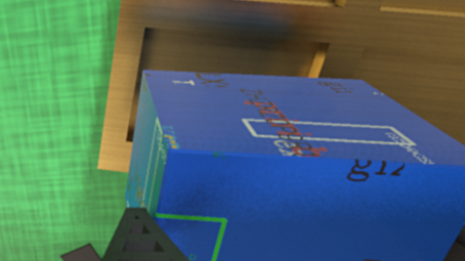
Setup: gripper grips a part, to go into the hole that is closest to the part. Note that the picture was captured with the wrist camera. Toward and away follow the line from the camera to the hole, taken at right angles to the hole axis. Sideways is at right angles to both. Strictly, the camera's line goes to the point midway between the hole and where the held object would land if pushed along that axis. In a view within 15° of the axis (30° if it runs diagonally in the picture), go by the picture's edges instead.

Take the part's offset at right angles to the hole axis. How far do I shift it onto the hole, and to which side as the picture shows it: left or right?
2 mm to the right

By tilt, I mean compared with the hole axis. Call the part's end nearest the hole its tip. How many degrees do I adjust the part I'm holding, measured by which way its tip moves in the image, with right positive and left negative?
4°

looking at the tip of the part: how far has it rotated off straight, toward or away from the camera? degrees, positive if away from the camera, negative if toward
-3°

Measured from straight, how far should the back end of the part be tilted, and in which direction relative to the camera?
3°, toward the camera

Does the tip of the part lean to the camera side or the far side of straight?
It leans to the camera side, by 3°.

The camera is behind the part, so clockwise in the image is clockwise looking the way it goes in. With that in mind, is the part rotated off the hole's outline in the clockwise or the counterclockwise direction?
It's rotated off in the counterclockwise direction.

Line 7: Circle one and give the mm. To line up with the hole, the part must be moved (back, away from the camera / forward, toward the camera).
Forward, toward the camera, 1 mm
